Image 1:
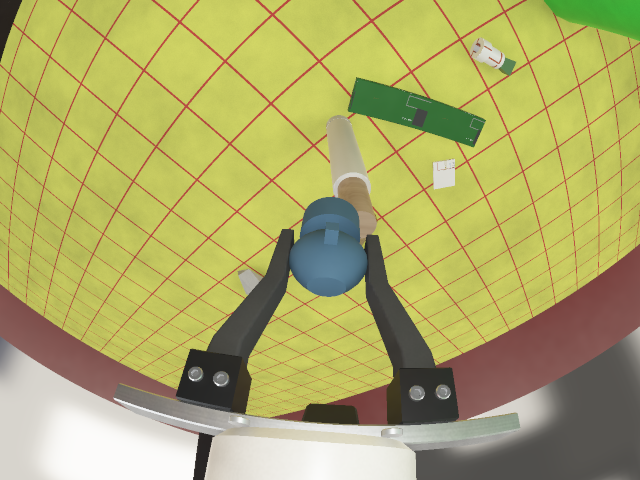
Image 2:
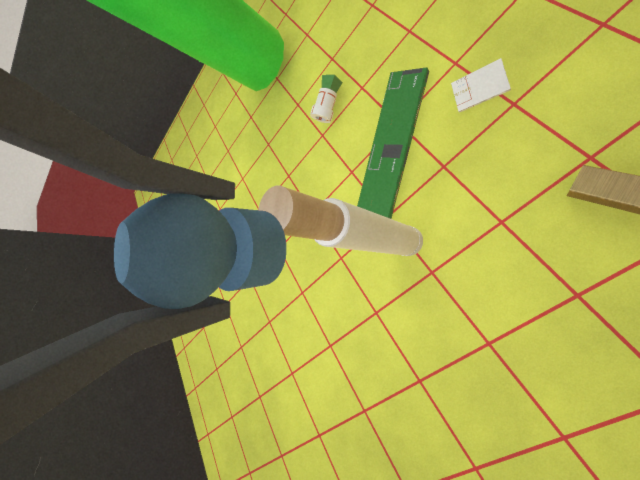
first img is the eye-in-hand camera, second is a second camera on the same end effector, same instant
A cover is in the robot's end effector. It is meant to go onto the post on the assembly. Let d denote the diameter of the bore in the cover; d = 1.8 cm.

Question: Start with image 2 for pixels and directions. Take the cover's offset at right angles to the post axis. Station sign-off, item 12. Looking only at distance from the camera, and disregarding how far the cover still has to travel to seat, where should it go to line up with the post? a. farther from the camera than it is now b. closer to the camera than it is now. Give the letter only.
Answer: b
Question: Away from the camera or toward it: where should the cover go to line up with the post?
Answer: Toward it
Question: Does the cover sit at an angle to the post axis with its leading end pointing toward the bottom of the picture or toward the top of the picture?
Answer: Up
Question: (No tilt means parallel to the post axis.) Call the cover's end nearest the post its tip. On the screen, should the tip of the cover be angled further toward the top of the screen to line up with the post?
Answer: No
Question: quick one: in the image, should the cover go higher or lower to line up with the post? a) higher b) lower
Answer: a
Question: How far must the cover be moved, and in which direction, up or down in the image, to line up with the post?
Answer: 15 mm up
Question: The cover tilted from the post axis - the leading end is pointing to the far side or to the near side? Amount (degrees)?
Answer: 1.0° to the near side
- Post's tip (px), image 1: (359, 225)
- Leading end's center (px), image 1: (331, 220)
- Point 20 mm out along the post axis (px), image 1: (364, 253)
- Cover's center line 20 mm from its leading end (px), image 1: (329, 247)
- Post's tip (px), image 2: (274, 209)
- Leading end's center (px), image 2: (260, 247)
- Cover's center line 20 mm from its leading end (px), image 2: (209, 249)
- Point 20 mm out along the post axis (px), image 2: (227, 198)
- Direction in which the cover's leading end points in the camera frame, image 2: [0.62, 0.01, 0.79]
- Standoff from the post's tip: 1 mm
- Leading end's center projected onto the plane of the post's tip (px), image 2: (263, 248)
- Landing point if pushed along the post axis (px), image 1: (331, 218)
